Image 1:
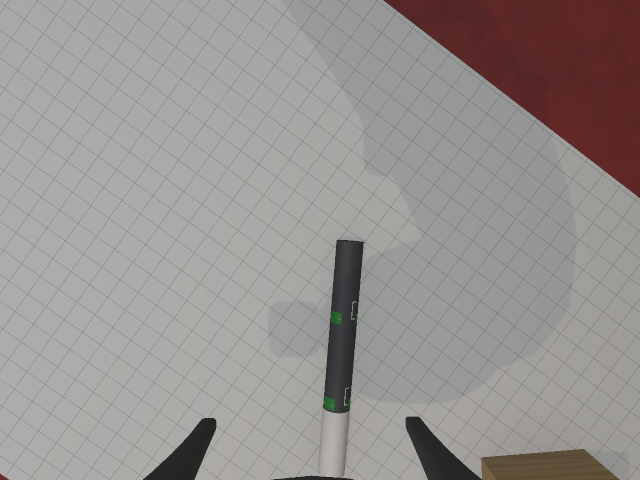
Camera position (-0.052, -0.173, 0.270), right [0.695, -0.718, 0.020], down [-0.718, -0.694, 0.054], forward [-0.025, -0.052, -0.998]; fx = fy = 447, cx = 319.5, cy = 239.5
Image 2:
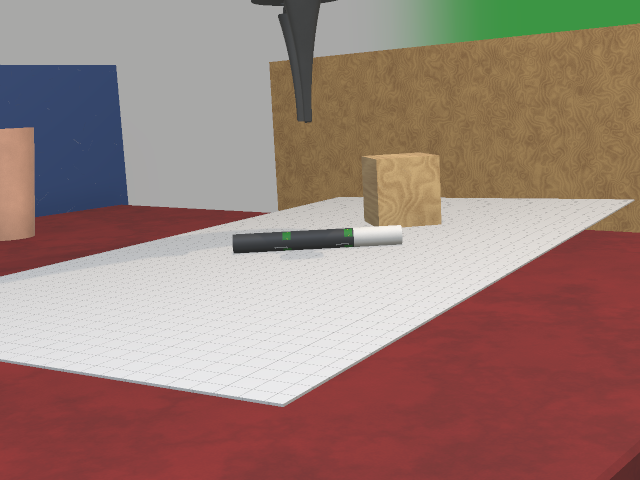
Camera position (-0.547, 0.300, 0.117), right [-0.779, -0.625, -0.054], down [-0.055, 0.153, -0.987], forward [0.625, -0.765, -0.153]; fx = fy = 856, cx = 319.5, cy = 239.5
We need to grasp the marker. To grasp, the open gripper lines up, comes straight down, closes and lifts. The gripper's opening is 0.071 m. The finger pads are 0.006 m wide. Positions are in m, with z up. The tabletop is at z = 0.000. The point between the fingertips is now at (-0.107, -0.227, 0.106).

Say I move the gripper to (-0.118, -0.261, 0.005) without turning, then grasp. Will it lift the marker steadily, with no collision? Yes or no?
Yes

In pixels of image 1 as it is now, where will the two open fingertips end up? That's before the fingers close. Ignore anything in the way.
(280, 397) and (397, 396)

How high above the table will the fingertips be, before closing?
0.005 m
